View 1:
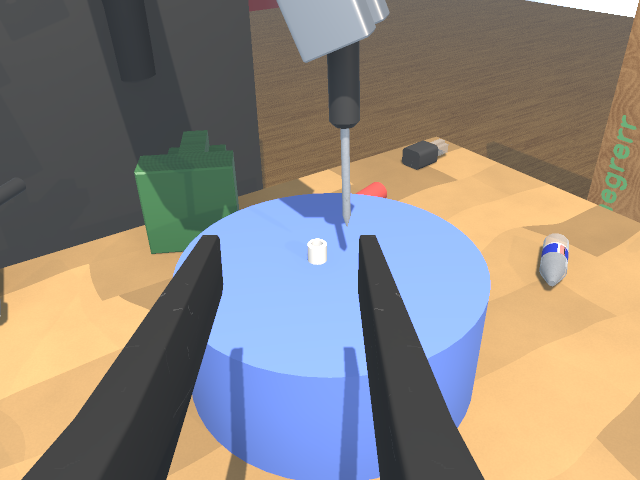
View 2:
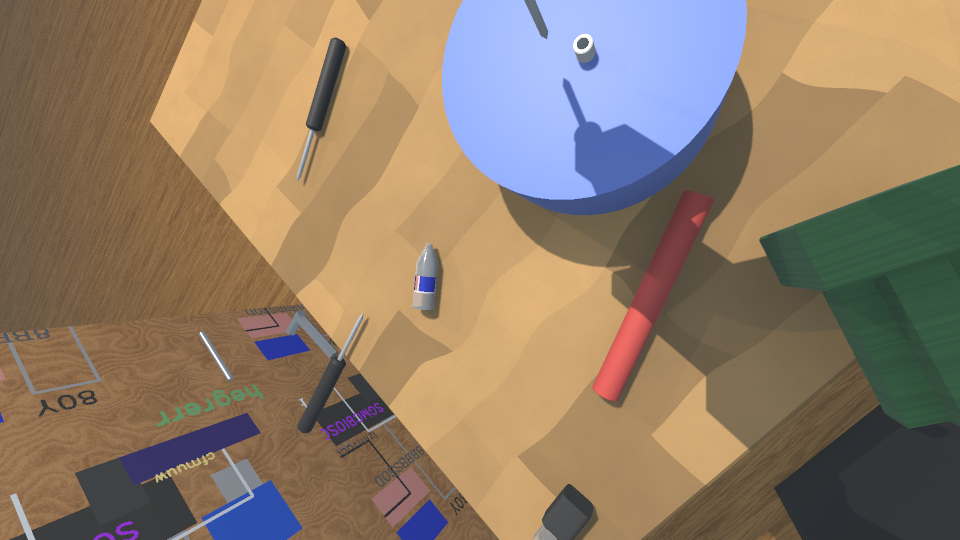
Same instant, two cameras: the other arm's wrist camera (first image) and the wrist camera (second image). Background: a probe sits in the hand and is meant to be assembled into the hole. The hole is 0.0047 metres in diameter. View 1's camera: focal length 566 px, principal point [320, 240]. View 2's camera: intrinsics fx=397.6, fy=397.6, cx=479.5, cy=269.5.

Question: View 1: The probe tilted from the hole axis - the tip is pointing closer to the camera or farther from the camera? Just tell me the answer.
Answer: closer
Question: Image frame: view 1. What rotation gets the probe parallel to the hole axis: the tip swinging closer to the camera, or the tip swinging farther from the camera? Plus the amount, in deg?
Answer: farther, 6 deg
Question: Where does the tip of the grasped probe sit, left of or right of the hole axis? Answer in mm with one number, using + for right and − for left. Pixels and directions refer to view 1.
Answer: 12
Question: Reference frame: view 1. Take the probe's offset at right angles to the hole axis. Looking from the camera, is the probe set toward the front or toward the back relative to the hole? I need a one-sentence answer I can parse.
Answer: It is set toward the front.
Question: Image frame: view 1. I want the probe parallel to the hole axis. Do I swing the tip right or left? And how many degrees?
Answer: left, 1 deg
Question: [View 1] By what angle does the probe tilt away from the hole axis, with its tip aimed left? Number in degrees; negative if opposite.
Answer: -1
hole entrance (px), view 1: [317, 243]
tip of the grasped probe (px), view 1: [347, 226]
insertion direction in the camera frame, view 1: [0.02, 0.85, 0.53]
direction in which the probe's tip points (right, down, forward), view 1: [0.04, 0.90, 0.44]
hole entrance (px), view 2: [582, 43]
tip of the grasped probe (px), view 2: [546, 38]
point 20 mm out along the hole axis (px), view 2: [573, 13]
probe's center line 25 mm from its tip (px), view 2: [531, 3]
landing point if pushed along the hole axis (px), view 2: [552, 50]
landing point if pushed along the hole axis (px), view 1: [346, 247]
